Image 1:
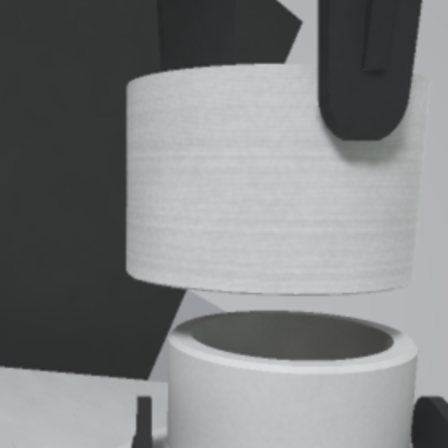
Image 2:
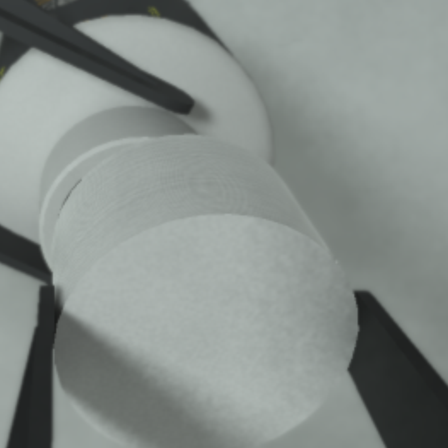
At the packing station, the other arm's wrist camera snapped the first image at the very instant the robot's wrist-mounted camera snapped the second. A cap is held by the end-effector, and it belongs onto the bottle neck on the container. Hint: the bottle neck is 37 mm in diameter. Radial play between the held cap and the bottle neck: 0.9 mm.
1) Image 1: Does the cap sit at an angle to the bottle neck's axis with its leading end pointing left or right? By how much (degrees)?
0 deg
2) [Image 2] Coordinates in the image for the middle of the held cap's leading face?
[175, 249]
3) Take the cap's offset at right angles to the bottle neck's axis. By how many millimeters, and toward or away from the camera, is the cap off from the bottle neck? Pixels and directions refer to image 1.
4.2 mm away from the camera.
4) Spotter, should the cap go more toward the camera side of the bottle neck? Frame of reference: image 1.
Yes
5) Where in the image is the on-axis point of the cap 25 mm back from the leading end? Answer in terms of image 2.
[201, 336]
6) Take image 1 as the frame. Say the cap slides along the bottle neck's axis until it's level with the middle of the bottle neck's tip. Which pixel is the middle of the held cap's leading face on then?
[262, 326]
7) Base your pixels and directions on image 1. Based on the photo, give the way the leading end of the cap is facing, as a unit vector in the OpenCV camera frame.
[-0.01, 0.98, 0.20]
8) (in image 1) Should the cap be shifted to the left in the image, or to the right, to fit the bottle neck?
It should be shifted to the right.
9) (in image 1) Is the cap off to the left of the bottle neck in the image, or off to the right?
It's off to the left.
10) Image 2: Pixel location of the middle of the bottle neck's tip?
[137, 231]
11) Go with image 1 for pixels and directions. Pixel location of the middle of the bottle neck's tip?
[289, 333]
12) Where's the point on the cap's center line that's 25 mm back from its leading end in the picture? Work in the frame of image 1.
[272, 107]
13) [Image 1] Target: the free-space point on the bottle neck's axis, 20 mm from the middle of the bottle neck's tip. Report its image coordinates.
[295, 201]
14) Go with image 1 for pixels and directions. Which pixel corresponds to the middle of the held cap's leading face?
[265, 272]
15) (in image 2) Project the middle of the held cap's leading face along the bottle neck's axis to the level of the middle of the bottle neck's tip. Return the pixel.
[168, 226]
